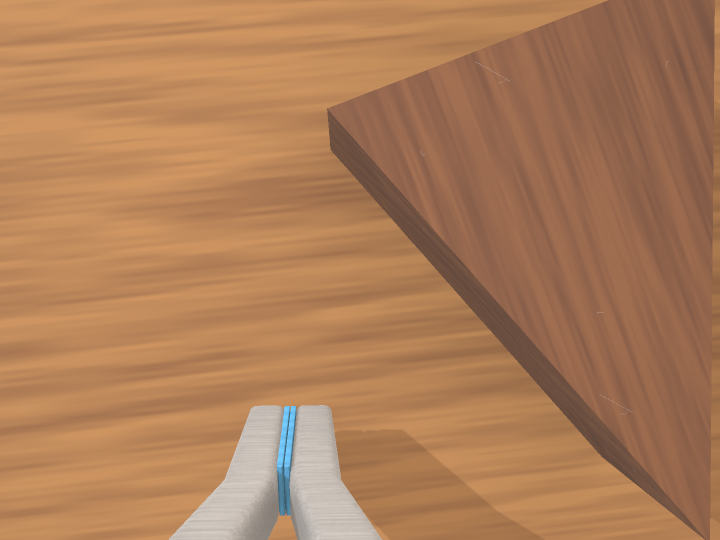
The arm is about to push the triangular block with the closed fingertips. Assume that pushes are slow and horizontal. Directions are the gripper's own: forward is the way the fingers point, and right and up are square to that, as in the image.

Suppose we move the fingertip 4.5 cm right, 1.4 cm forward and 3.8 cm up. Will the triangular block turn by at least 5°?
No
